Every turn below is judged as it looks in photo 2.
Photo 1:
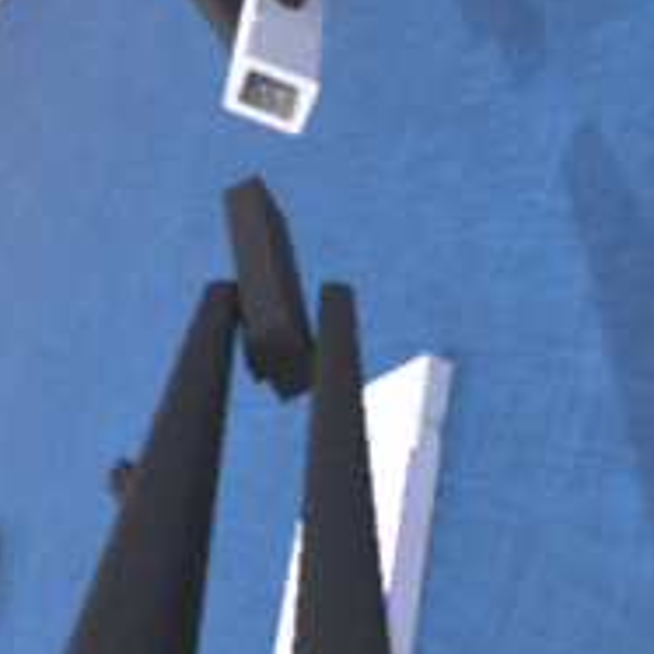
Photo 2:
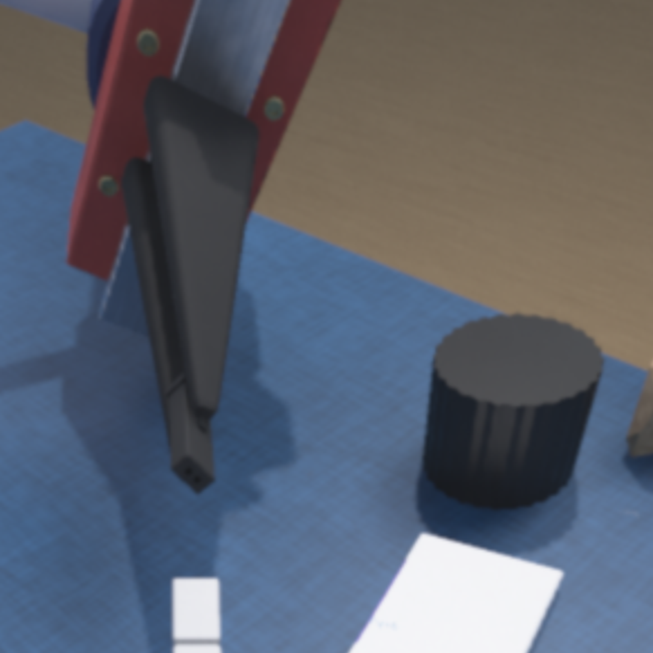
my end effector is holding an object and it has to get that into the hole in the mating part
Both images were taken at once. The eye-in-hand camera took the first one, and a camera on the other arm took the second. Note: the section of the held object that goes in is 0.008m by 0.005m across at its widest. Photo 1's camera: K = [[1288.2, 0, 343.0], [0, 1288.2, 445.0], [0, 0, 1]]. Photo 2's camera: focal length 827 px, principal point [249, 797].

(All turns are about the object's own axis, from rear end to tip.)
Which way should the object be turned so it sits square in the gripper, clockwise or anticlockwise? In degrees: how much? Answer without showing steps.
Anticlockwise, 24.8°
